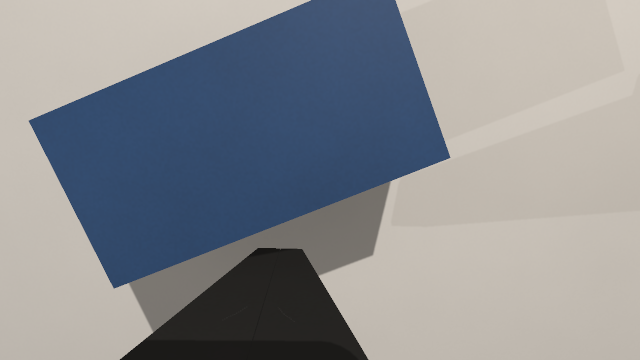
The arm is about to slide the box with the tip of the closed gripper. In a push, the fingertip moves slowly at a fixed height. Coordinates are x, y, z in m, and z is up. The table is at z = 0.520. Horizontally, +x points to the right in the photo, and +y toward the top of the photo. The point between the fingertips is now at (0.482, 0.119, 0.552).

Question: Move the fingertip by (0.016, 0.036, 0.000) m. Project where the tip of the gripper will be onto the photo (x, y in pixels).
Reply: (345, 135)

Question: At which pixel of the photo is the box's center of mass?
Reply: (260, 133)

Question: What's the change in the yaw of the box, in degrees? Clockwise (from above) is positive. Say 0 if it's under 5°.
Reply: -22

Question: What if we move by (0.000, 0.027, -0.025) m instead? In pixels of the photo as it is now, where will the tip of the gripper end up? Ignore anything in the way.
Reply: (287, 159)
